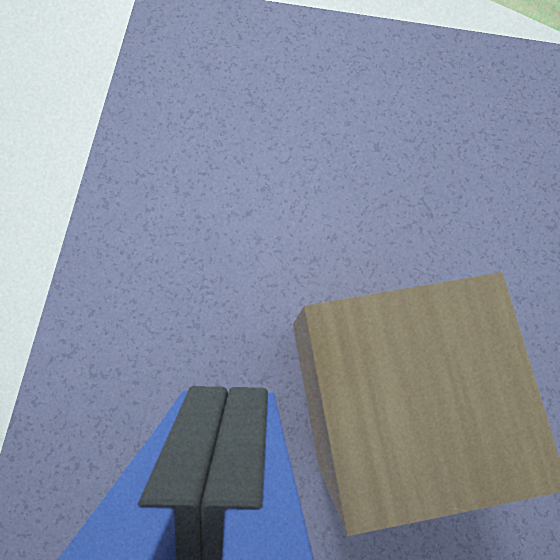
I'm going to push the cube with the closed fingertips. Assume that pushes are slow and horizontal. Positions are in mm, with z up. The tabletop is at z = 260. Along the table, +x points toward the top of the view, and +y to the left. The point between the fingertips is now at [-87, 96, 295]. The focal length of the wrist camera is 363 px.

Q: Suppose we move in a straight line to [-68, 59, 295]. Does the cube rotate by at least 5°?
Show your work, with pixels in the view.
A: The push goes from [228, 425] to [378, 341].
In the view, it goes mostly right.
The center of mass is at [395, 385]. Projected to the push's height, it's at [410, 389].
The push's line passes above the center of mass.
Pushing right, above the center of mass, turns it clockwise.
Answer: Yes.
